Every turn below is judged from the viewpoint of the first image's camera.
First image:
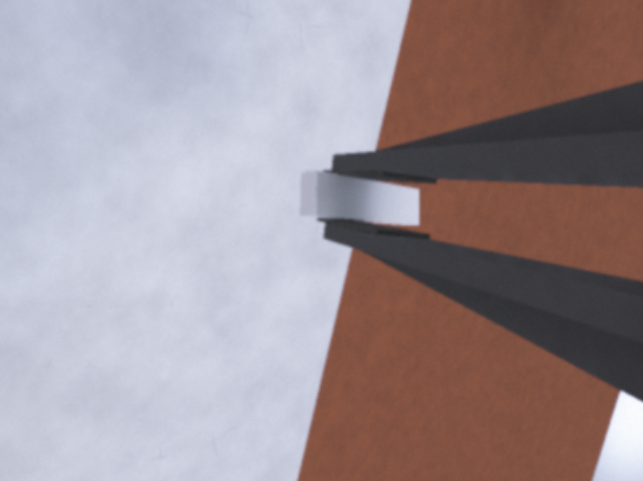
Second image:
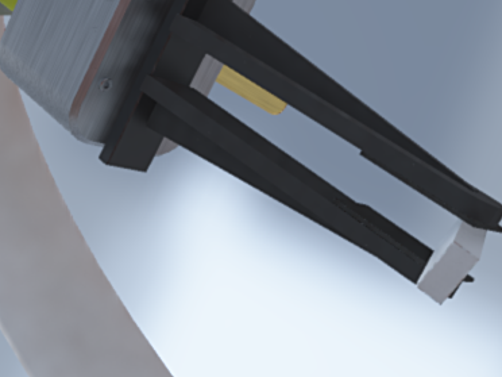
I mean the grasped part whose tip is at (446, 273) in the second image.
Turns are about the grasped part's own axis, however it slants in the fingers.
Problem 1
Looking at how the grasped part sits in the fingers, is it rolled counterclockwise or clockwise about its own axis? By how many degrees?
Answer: 7 degrees counterclockwise
